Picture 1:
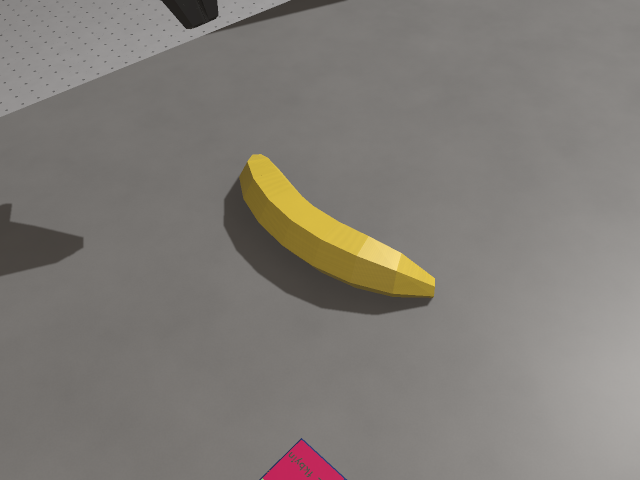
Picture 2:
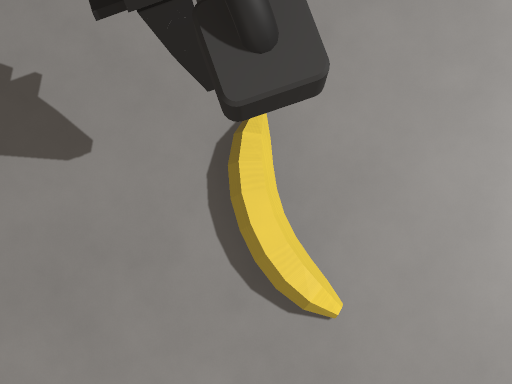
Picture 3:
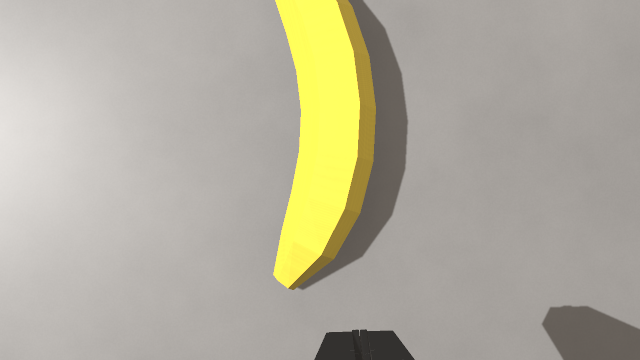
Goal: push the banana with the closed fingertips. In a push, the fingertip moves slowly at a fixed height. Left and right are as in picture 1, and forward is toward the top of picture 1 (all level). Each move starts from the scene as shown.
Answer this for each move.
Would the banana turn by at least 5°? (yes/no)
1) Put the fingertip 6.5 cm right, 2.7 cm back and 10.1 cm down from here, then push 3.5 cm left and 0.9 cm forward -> yes
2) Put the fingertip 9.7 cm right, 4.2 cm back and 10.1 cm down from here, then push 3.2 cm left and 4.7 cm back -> yes
